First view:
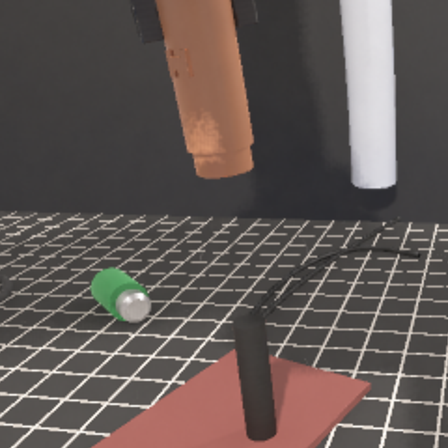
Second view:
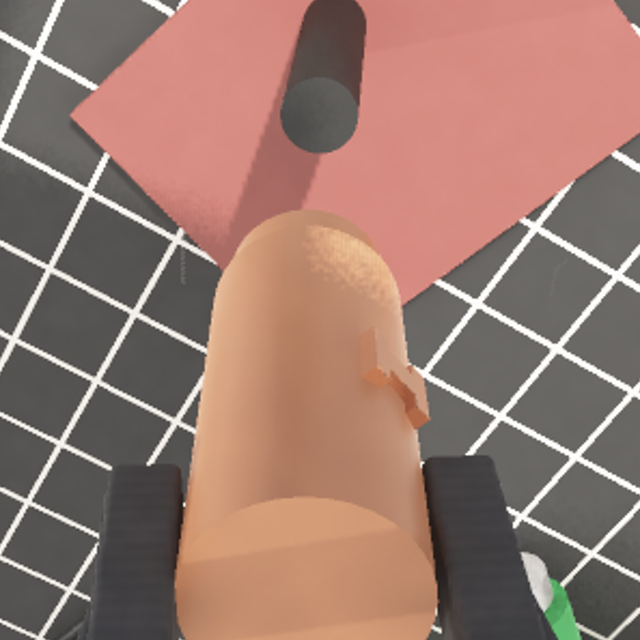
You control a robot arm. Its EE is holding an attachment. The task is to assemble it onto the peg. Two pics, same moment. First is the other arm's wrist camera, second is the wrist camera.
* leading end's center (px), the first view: (225, 170)
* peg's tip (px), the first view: (248, 321)
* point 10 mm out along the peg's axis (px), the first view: (246, 298)
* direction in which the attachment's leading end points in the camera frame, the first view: [0.09, 0.89, 0.44]
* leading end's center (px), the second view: (307, 281)
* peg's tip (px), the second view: (319, 116)
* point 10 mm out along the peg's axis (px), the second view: (315, 137)
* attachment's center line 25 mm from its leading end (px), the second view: (306, 378)
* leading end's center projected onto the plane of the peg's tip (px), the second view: (330, 120)
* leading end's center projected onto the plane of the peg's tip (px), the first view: (243, 321)

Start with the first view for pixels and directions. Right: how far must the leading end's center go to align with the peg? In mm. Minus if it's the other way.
+2

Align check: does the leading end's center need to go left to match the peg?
no

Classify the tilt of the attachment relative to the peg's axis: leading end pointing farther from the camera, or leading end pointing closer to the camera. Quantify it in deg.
1 degree farther

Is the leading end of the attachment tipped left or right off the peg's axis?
right

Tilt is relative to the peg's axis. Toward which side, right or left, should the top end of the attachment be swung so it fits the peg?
right
